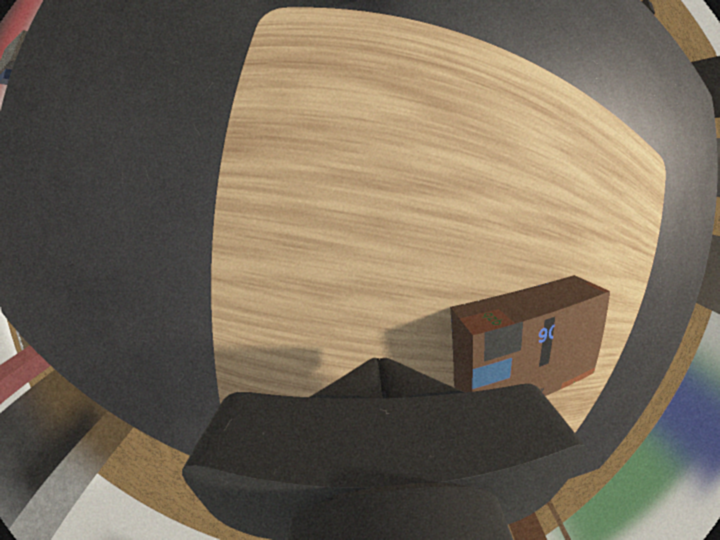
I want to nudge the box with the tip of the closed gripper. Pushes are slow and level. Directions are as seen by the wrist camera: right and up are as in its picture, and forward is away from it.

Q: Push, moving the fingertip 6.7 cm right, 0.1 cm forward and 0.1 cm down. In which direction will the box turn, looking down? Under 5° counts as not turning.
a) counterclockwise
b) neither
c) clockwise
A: b

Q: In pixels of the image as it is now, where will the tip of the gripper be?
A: (497, 360)

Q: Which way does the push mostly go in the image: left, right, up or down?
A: right

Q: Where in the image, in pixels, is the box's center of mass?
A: (532, 344)

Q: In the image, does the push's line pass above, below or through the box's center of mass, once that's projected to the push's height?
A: Through it

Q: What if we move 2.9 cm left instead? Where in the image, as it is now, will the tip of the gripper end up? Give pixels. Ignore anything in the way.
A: (321, 366)

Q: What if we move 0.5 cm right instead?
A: (388, 366)

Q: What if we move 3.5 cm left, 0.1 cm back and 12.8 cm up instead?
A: (312, 124)

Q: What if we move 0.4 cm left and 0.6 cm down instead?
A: (370, 376)
